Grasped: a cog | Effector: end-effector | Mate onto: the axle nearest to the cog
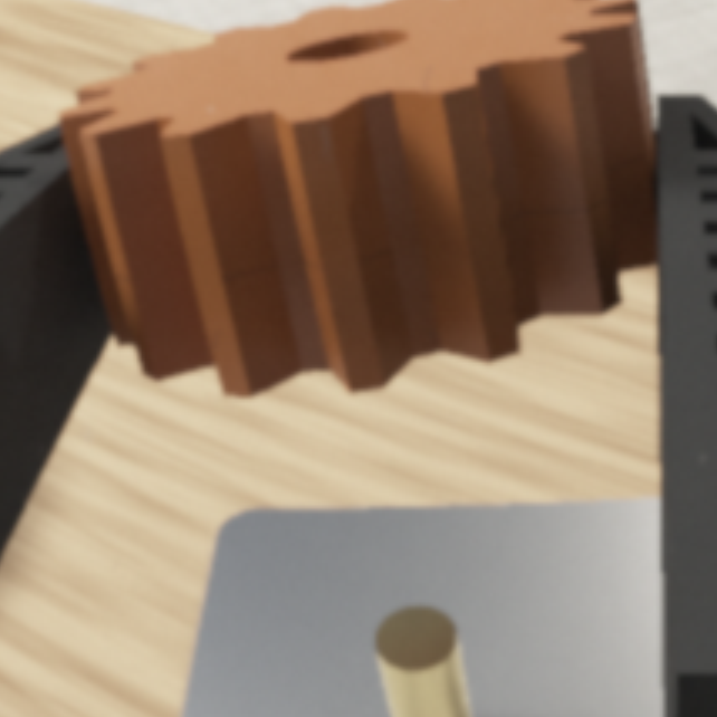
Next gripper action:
Swing the cog's upper end 3 degrees to the right and 18 degrees toward the viewer, pivoting on its lower end. Shift the cog 4 mm to the left and 8 mm toward the viewer. Then guide it straight on.
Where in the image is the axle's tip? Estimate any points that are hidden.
[416, 638]
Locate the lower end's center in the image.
[390, 270]
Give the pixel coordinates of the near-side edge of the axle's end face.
[421, 671]
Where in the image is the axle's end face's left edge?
[374, 644]
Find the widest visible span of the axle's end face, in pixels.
84
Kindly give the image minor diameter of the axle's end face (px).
65
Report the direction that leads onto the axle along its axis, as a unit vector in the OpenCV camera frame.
[0.00, 0.82, 0.58]
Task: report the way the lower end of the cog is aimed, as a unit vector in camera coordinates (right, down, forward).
[0.13, 0.94, 0.31]
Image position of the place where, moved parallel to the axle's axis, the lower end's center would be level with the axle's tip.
[436, 580]
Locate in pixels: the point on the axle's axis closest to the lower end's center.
[360, 328]
